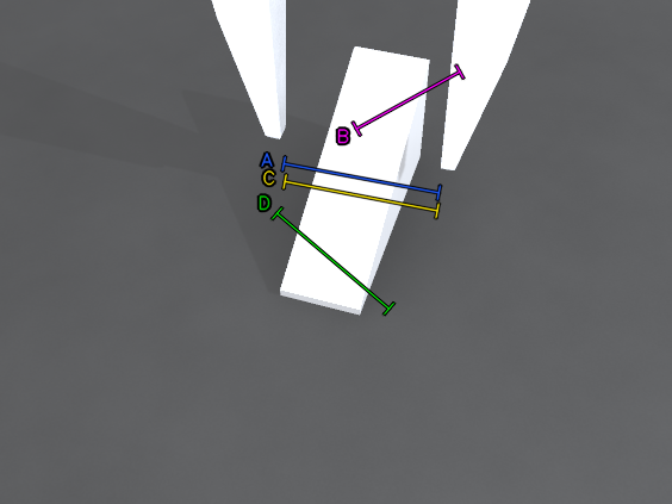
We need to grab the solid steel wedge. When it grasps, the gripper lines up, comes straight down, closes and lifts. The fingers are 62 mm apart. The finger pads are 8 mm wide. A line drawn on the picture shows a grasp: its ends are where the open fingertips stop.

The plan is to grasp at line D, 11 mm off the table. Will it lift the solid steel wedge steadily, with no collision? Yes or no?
No
